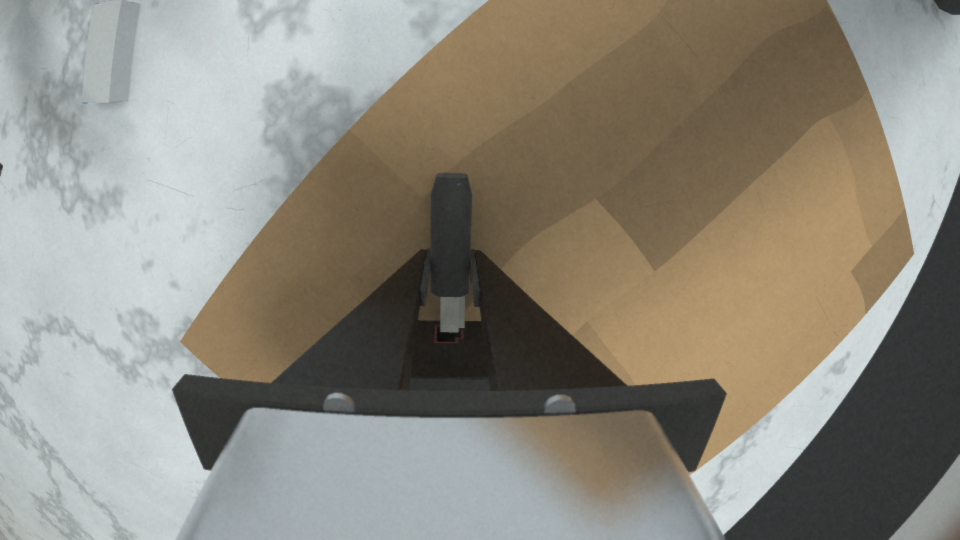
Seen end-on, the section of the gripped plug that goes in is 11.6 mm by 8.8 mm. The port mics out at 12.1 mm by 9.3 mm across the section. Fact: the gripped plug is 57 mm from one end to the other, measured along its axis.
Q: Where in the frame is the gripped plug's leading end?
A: [449, 325]
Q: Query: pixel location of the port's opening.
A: [446, 334]
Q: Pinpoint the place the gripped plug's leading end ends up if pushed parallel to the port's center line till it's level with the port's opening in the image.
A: [449, 330]
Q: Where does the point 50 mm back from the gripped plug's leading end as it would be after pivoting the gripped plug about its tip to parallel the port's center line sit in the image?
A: [451, 194]
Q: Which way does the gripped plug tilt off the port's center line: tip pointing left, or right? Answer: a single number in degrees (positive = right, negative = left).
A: 0
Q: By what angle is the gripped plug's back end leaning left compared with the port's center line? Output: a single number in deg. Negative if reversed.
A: 0
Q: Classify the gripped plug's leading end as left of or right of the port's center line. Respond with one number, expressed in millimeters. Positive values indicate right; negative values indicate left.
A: +1.3
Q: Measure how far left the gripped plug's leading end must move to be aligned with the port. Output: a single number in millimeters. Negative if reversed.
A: +1.3
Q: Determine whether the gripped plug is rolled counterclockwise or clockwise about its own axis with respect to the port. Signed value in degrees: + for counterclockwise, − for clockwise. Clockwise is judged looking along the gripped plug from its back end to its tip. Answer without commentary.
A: 0
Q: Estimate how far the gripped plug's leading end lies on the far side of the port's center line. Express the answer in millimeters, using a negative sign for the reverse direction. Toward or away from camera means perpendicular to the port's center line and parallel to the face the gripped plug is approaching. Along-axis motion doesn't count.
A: +3.2
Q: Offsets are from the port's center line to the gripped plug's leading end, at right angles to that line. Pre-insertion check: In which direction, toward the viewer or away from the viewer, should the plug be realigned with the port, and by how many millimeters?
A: Toward the viewer, 3.2 mm
